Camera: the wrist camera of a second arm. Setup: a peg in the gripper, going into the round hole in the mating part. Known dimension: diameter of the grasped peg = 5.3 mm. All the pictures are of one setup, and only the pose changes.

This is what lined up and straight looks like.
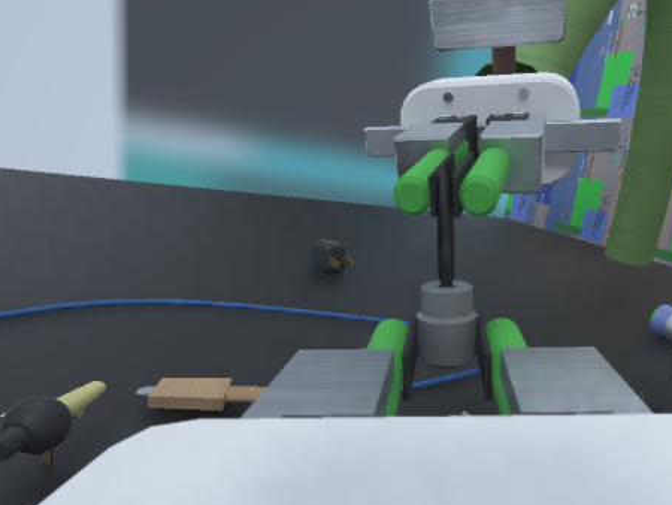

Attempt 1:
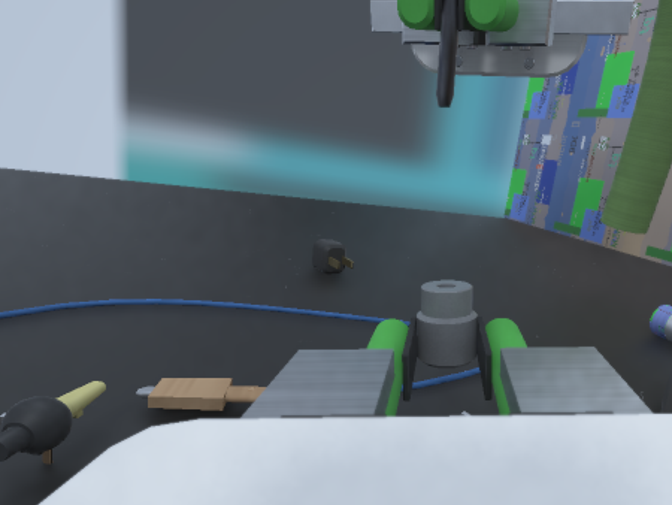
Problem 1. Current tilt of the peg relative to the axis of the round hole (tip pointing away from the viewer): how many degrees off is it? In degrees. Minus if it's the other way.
1
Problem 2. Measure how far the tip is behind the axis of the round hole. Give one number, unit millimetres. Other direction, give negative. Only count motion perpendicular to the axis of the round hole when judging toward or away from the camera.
5.8
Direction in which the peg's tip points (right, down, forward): [-0.08, 0.97, 0.21]
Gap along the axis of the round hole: 53.7 mm

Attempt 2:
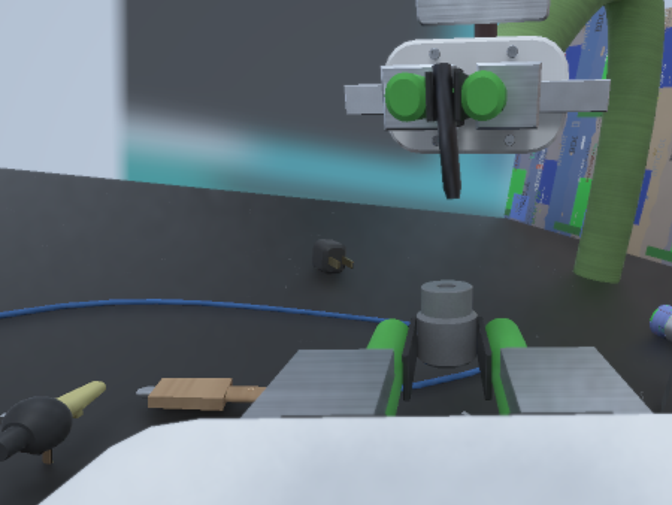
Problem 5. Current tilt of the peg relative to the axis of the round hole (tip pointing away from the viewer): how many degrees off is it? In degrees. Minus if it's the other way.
-1
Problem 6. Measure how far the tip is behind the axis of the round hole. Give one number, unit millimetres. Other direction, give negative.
-7.6
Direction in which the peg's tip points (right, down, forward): [0.09, 0.98, 0.18]
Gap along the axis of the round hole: 26.9 mm

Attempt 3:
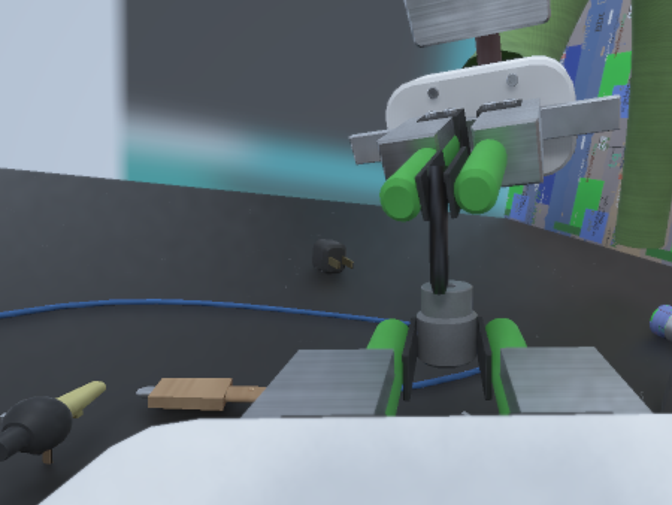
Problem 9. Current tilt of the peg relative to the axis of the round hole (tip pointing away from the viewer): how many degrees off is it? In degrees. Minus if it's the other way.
1
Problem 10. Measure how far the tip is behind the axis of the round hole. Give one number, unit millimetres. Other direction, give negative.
-11.5
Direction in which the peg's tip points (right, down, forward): [0.01, 0.98, 0.22]
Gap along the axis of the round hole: 0.5 mm
